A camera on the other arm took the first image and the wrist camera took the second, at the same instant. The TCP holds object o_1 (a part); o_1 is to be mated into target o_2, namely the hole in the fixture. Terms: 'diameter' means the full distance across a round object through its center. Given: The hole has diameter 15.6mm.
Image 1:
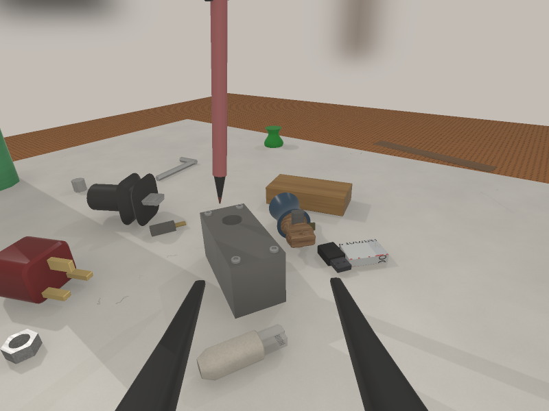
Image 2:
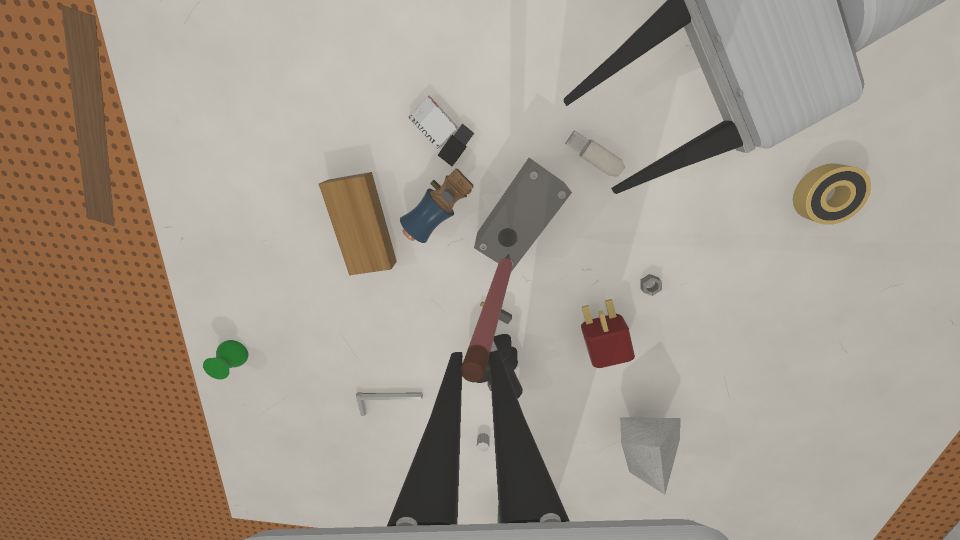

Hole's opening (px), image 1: (232, 219)
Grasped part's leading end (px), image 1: (219, 203)
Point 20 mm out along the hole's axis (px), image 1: (229, 195)
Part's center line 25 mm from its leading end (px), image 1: (219, 171)
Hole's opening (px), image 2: (507, 237)
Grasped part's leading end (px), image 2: (508, 254)
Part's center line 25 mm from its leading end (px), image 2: (505, 266)
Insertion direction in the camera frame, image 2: [0.06, -0.40, 0.92]
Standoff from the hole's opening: 12 mm
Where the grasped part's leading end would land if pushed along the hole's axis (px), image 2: (508, 249)
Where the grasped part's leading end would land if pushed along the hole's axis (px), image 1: (221, 217)
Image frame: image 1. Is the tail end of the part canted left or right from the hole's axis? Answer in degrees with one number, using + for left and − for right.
-5.3
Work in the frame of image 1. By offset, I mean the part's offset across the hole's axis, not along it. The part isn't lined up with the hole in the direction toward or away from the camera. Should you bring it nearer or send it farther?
Nearer
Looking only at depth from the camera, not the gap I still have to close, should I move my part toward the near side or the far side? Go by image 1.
Toward the near side.
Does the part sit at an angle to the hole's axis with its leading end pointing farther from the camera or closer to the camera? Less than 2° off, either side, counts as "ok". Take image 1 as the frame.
Closer
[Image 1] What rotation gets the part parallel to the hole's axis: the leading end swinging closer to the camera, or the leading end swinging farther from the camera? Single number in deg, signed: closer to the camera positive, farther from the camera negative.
-4.2
